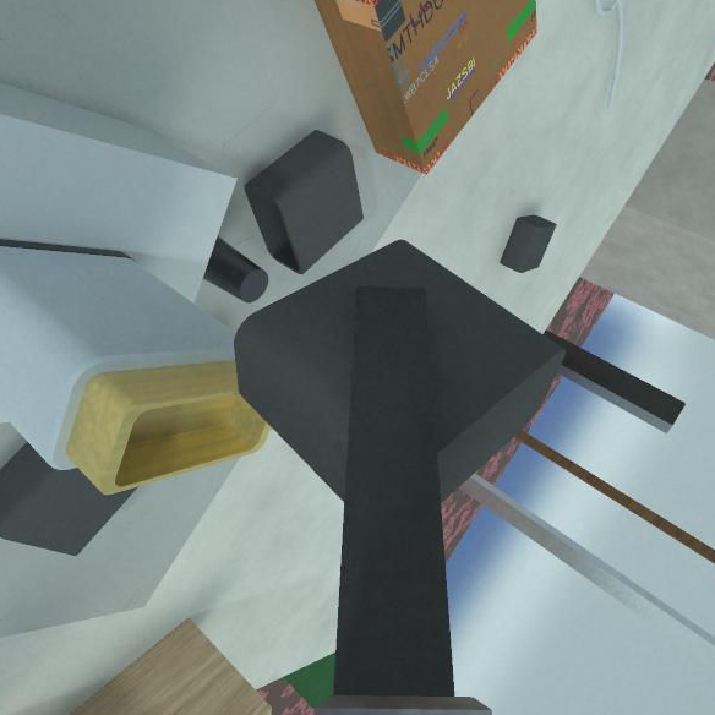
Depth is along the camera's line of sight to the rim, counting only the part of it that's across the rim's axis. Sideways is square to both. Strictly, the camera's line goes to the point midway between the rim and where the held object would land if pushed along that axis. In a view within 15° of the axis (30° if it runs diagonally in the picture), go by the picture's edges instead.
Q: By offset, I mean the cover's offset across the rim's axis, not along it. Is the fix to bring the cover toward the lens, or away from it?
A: Toward the lens, 4.4 mm.
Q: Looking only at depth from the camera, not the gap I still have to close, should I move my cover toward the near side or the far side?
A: Toward the near side.
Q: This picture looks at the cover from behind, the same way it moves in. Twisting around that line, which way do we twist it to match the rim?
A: Clockwise.
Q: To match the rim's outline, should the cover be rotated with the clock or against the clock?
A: with
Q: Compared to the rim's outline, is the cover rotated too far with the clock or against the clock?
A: against
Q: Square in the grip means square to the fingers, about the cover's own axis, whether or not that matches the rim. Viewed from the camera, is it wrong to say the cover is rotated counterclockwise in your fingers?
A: Yes
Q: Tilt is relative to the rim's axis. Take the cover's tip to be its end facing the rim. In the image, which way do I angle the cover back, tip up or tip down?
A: Tip down
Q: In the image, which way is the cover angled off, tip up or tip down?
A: Tip up
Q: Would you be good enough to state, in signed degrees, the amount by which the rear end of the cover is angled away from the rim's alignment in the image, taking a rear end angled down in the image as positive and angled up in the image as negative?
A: +7°
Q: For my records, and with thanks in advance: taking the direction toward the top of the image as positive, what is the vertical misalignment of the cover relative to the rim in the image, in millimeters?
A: +27.1 mm
